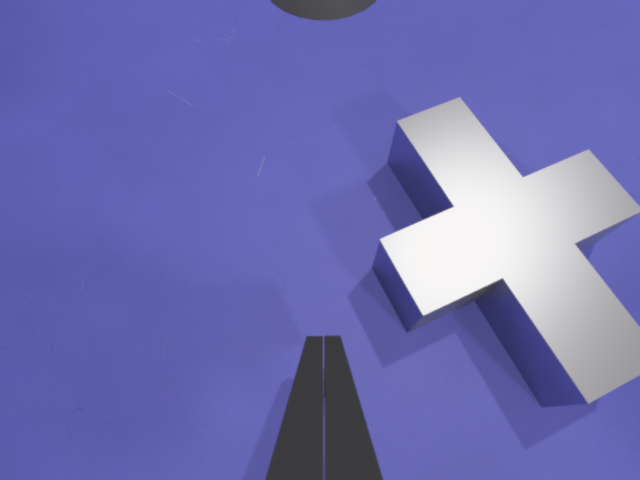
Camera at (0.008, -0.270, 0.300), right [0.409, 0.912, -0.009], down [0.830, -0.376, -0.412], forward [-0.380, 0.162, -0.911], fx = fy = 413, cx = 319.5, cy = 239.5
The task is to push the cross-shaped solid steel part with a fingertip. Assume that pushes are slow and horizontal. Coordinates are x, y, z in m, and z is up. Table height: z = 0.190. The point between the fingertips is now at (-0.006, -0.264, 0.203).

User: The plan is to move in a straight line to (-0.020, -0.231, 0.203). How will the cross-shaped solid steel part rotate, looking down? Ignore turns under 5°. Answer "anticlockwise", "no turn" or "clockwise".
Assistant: clockwise
